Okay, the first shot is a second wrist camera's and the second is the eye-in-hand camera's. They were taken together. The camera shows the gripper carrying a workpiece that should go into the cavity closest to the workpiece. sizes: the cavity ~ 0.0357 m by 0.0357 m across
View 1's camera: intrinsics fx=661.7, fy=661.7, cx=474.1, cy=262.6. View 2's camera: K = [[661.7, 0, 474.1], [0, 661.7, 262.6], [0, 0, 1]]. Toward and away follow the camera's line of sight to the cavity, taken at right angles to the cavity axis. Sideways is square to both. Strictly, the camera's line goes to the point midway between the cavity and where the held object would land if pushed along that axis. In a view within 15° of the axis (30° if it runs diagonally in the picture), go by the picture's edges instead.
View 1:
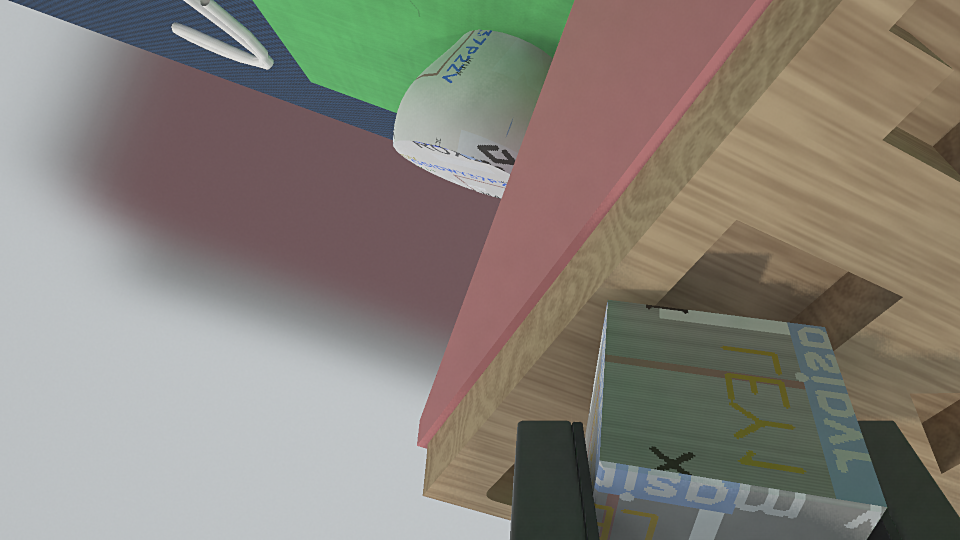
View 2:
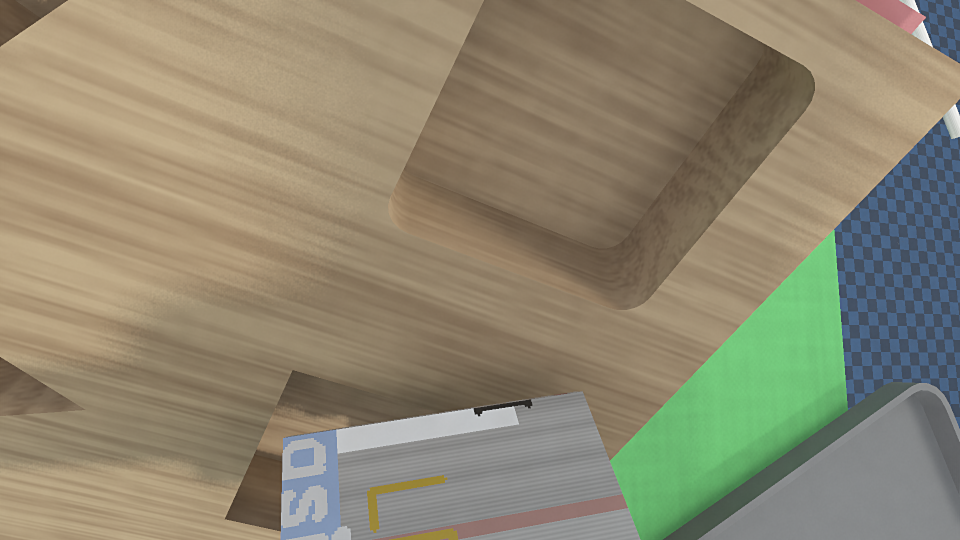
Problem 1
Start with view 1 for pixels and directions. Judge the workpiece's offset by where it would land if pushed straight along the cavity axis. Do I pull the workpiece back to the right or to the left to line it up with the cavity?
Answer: right

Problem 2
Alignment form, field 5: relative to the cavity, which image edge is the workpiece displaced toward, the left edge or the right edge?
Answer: Left edge

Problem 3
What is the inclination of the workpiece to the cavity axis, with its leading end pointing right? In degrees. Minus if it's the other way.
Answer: 6

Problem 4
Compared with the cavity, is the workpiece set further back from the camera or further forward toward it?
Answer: Further back

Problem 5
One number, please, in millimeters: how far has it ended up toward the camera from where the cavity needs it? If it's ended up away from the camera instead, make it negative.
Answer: -3.2 mm

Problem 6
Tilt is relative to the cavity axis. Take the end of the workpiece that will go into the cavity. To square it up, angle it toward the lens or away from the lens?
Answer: Toward the lens

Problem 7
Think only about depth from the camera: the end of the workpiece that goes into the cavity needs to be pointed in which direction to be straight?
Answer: Toward the camera

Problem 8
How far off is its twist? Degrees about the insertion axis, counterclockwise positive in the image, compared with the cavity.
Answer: +26

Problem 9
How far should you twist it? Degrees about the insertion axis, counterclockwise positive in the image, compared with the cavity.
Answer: -26
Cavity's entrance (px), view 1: [748, 327]
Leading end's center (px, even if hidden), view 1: [692, 383]
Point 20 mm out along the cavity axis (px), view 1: [784, 420]
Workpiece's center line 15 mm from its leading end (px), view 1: [698, 451]
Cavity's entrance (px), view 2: [376, 482]
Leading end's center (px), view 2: [441, 488]
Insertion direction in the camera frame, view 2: [-0.03, -0.60, 0.80]
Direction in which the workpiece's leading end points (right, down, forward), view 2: [-0.19, -0.65, 0.73]
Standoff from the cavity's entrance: 6.6 mm
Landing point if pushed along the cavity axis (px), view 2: [441, 446]
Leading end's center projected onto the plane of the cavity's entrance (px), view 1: [684, 355]

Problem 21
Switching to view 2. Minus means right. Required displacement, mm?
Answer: 8.9 mm

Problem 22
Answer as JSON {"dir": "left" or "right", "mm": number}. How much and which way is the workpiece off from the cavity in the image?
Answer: {"dir": "right", "mm": 8.9}
